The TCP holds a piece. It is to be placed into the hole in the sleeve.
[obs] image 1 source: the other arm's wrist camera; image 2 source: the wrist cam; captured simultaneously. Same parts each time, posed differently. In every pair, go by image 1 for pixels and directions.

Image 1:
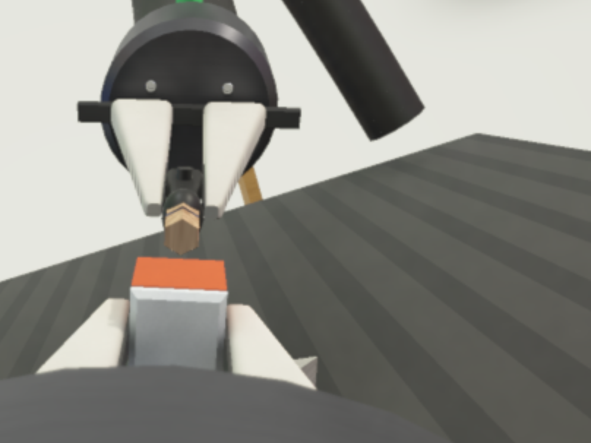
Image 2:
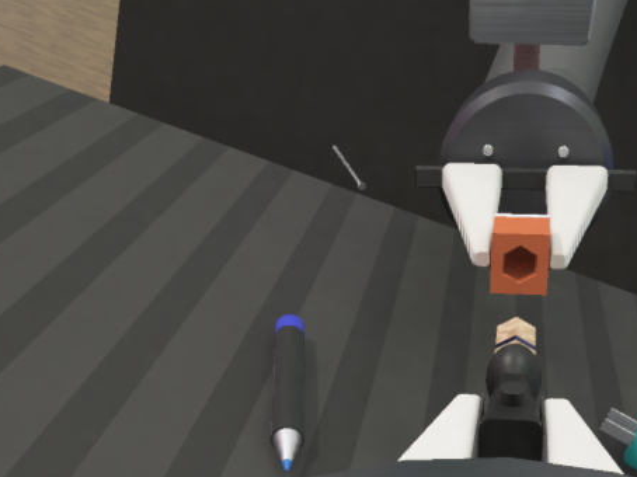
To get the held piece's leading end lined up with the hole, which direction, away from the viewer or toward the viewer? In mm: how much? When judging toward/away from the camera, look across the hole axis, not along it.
0.0 mm

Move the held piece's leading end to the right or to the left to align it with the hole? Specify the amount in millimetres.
0.0 mm

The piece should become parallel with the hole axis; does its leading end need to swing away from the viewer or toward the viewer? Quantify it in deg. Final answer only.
0°

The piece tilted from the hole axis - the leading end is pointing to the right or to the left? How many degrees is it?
0°

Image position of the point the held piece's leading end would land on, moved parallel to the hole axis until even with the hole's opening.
[178, 303]

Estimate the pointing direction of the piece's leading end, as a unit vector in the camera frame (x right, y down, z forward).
[-0.09, 0.34, -0.94]

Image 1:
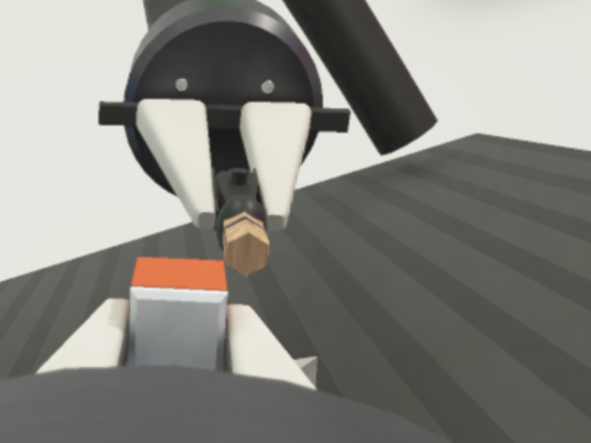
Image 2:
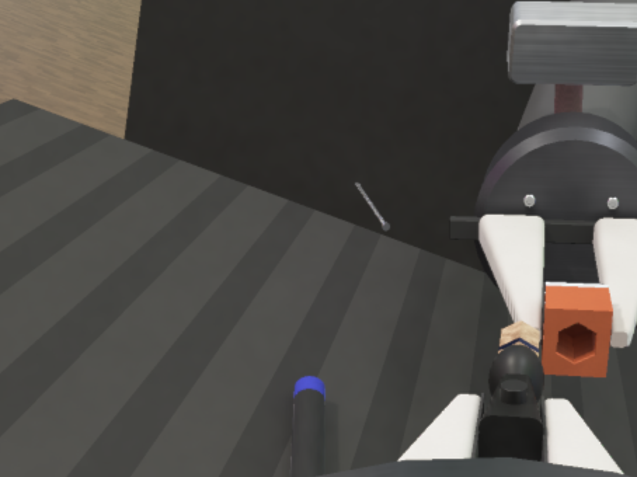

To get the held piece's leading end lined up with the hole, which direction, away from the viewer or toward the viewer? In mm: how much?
5.1 mm away

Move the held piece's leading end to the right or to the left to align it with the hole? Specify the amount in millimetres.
16.6 mm left

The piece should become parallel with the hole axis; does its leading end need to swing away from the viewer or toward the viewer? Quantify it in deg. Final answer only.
0°

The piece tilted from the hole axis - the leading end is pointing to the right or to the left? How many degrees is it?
0°

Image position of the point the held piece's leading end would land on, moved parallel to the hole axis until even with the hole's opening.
[251, 275]

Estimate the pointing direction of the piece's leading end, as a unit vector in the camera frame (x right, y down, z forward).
[-0.09, 0.34, -0.94]

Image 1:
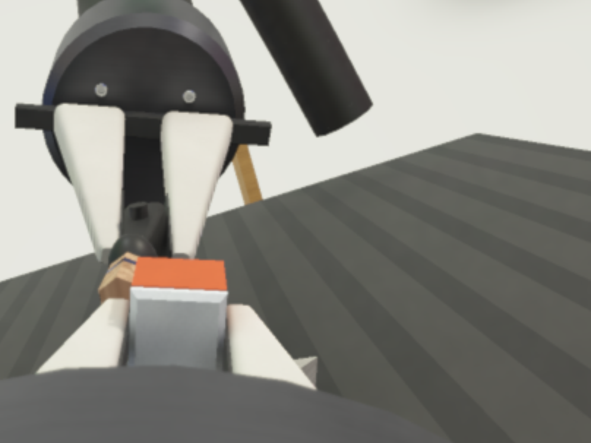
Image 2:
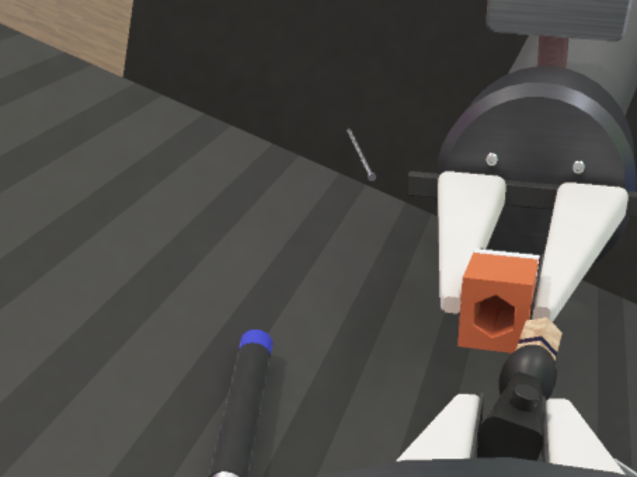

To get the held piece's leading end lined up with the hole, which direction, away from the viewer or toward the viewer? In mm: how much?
2.8 mm toward

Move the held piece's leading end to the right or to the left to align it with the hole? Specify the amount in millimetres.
13.0 mm right

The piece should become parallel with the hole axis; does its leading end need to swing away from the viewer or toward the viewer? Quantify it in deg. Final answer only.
1° toward

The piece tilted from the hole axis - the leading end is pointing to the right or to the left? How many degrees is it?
3° left

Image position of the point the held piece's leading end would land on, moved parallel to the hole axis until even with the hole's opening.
[119, 306]

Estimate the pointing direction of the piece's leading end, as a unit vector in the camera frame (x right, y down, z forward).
[-0.14, 0.34, -0.93]
